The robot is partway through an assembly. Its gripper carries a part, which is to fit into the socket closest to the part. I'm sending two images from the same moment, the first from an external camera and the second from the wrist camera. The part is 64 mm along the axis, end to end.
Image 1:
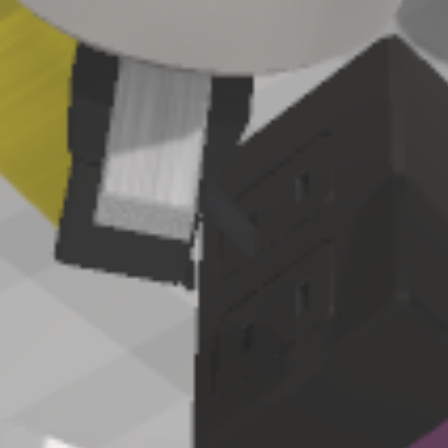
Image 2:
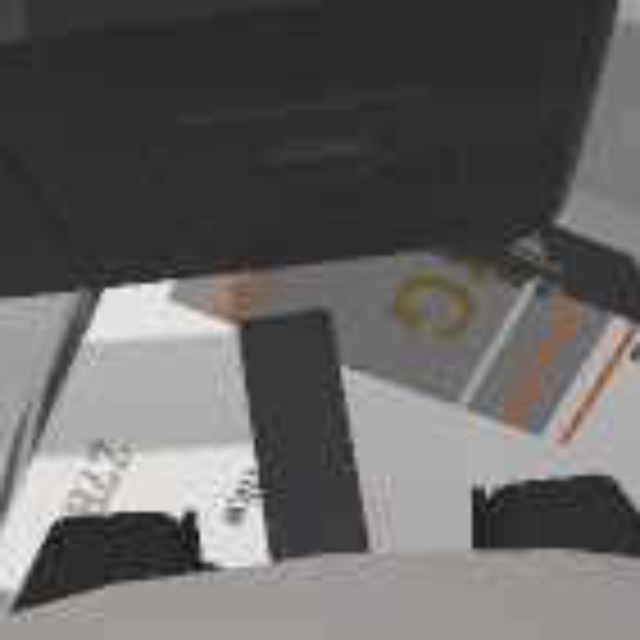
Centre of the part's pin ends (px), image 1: (223, 261)
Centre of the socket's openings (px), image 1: (273, 317)
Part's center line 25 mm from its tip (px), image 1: (128, 169)
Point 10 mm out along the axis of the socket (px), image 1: (232, 282)
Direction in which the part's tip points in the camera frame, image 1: [0.58, 0.63, 0.51]
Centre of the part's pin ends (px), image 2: (288, 349)
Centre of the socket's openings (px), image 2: (321, 182)
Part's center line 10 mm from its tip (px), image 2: (309, 485)
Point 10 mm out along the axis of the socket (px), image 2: (336, 313)
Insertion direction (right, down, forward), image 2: [-0.10, -0.91, 0.40]
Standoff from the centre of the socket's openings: 12.2 mm
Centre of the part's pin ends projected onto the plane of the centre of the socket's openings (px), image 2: (272, 188)
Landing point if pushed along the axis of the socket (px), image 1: (273, 303)
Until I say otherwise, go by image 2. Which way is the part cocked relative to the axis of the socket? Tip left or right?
Left
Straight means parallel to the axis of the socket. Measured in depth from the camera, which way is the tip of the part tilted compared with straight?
Away from the camera
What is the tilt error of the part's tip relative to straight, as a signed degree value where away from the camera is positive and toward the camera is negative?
+5°
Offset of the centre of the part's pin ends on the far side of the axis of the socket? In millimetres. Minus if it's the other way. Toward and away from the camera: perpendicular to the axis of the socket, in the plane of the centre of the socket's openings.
+0.2
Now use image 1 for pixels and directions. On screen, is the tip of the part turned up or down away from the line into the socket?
down
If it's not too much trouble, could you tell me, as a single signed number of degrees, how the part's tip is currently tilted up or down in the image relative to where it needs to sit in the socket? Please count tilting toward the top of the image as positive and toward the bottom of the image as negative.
-3°
